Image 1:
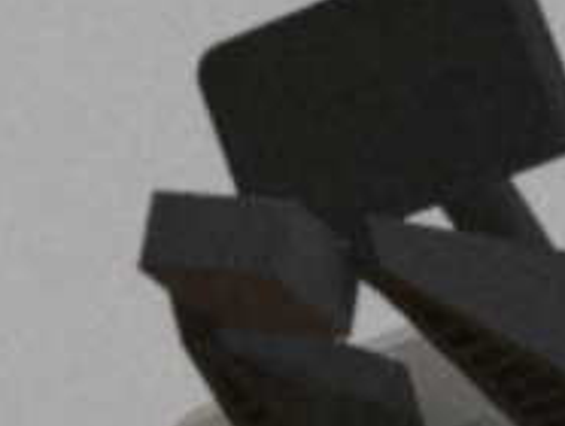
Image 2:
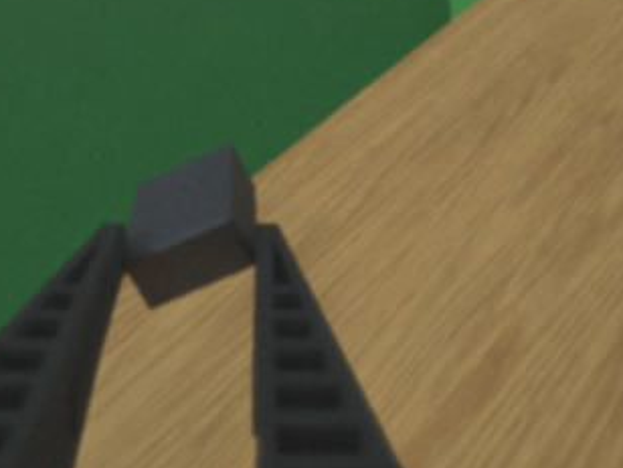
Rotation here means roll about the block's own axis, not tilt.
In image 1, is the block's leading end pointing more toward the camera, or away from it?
toward

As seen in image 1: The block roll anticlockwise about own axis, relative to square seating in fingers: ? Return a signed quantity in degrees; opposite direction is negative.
-25.2
